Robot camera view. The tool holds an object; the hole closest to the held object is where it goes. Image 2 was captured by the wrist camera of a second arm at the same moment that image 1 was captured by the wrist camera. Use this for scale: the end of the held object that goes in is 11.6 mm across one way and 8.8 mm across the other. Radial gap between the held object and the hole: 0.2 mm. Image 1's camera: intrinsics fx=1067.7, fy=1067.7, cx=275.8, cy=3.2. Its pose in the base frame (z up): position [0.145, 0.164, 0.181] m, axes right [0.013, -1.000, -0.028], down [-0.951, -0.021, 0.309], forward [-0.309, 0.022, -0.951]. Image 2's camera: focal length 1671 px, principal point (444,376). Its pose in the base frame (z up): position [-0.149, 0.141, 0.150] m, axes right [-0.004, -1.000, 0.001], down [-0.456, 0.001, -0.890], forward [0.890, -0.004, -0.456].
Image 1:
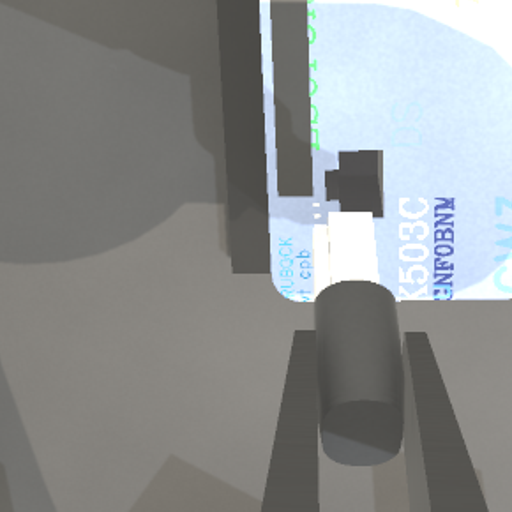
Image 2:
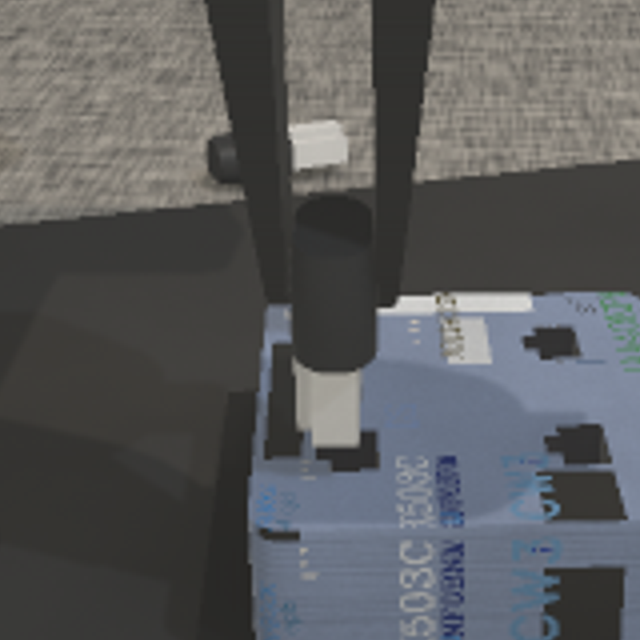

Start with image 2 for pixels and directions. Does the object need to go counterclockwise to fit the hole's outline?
Yes

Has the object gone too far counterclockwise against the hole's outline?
No

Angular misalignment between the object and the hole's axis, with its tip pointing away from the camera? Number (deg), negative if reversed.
15

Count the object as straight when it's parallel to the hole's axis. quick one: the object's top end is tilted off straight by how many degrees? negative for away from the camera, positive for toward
+15°

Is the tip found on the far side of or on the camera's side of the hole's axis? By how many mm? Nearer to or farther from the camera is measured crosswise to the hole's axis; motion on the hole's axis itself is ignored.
camera's side, 4.9 mm

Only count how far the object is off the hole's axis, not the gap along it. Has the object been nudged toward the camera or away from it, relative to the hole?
Toward it
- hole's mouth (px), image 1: (361,184)
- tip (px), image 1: (348,238)
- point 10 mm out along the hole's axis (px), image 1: (364,216)
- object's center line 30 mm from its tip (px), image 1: (360,405)
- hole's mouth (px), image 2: (354,450)
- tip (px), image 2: (336,418)
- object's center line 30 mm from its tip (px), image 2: (333,252)
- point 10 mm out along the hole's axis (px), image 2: (353,390)
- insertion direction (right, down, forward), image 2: [0.00, 0.89, 0.46]
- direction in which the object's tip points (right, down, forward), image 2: [-0.03, 0.74, 0.67]
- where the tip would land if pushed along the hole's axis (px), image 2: (338,467)
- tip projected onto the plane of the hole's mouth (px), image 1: (346,212)

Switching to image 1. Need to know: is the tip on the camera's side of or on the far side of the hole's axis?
far side

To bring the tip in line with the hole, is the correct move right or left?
right

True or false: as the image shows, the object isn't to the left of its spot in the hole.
False
